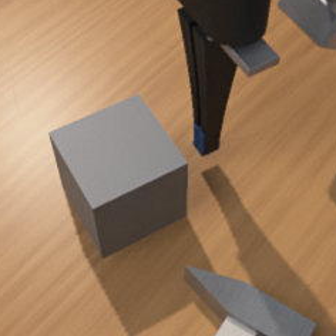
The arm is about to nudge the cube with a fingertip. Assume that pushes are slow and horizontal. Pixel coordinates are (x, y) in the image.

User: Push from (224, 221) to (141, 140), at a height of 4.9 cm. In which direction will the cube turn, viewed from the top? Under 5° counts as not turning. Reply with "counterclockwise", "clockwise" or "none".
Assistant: counterclockwise
